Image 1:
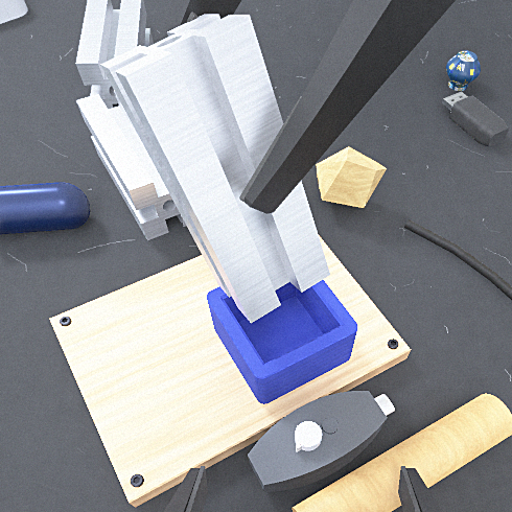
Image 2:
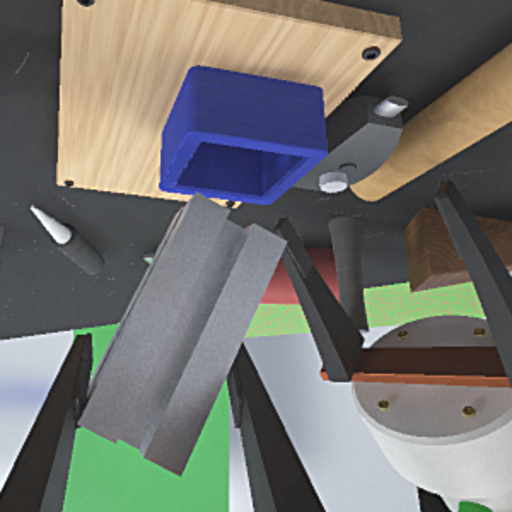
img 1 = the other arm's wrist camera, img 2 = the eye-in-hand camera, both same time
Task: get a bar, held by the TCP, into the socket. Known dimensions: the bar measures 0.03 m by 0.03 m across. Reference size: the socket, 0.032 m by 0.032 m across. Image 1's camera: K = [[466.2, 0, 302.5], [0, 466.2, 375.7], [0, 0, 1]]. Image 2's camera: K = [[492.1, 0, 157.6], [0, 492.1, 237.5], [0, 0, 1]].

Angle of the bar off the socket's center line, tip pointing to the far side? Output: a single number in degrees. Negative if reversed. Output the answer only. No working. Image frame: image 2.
0
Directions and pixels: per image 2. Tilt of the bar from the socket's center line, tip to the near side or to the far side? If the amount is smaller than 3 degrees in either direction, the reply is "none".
none
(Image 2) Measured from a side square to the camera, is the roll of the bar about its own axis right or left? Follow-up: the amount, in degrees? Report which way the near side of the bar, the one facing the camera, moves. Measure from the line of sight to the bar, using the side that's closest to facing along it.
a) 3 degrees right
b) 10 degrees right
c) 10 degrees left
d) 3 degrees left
b
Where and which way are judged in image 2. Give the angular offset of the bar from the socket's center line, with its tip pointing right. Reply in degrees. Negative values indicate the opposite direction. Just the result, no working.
24
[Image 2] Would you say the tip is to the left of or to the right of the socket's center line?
left
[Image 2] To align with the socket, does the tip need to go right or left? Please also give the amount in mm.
right, 2.7 mm
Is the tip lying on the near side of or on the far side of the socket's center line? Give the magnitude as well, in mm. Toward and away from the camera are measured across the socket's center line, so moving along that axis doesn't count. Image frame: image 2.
far side, 1.8 mm
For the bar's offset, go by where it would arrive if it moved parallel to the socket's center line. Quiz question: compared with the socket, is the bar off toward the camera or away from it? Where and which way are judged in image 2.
Away from it
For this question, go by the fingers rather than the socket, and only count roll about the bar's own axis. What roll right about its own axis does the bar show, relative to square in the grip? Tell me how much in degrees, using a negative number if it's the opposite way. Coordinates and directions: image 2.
10
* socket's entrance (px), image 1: [281, 310]
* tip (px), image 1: [271, 279]
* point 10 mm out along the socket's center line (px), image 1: [281, 294]
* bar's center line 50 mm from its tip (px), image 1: [206, 128]
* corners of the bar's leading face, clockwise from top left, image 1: [217, 284], [288, 242], [330, 274], [251, 323]
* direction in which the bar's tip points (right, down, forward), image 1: [0.29, 0.65, 0.70]
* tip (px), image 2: [226, 226]
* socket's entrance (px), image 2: [235, 174]
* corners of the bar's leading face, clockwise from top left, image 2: [196, 191], [287, 241], [251, 255], [175, 214]
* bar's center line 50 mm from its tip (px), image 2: [155, 373]
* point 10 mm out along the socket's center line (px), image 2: [235, 202]
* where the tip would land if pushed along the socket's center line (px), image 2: [227, 176]
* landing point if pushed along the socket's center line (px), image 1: [272, 309]
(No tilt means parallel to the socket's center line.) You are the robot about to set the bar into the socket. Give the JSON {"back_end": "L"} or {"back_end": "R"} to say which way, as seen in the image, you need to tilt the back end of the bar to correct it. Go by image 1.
{"back_end": "R"}
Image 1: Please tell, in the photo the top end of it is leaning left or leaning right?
left
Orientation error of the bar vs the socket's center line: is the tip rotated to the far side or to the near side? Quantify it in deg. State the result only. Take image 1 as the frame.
near side, 17 degrees
